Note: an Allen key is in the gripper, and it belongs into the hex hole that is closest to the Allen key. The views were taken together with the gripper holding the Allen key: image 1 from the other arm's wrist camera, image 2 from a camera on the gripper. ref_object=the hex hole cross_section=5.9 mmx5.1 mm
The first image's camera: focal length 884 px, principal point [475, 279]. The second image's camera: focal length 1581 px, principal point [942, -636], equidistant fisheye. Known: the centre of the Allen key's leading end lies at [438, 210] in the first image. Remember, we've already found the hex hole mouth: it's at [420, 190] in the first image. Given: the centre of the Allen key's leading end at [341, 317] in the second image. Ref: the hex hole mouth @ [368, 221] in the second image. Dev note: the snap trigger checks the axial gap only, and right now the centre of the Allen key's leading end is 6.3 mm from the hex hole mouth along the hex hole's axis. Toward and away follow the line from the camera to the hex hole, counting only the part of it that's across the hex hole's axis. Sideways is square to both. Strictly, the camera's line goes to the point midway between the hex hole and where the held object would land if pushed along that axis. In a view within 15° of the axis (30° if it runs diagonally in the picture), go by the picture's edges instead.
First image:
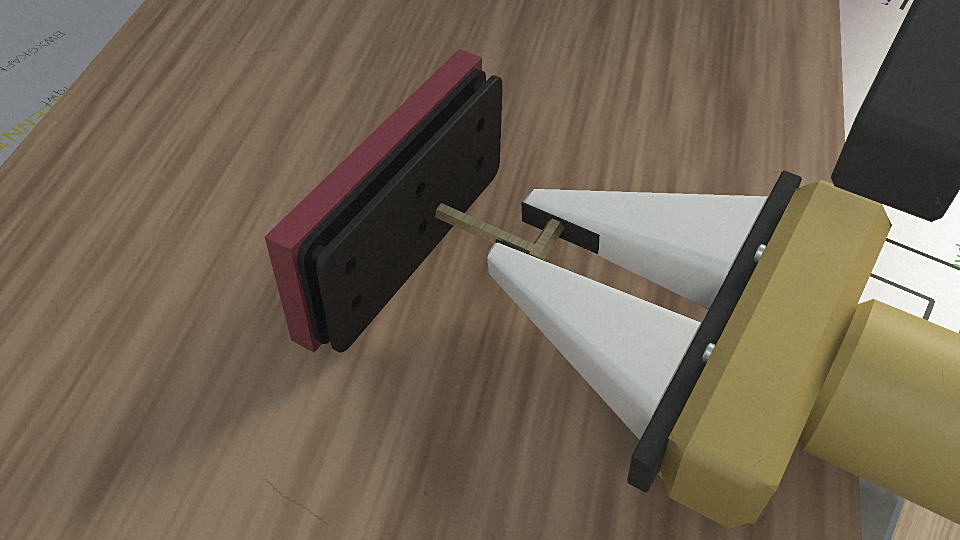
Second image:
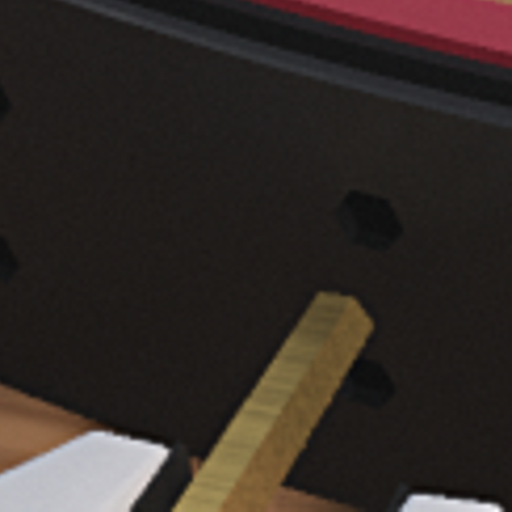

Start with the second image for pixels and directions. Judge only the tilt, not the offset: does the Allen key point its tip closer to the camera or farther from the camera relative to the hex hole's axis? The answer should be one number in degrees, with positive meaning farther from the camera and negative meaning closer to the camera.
0
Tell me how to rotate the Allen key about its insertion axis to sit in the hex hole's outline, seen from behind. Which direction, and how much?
Clockwise, 9 degrees
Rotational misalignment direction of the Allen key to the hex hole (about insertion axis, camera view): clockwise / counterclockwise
counterclockwise
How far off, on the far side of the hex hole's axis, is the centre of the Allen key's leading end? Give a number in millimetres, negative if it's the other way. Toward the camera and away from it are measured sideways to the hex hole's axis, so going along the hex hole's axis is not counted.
4.7
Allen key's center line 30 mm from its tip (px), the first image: [525, 249]
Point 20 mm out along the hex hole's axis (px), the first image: [477, 215]
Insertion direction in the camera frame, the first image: [-0.86, -0.40, 0.33]
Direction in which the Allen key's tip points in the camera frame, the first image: [-0.85, -0.40, 0.33]
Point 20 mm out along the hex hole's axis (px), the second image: [275, 361]
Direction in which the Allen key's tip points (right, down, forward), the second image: [0.00, 0.00, 1.00]
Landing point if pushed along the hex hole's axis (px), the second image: [368, 275]
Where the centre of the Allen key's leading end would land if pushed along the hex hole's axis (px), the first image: [421, 202]
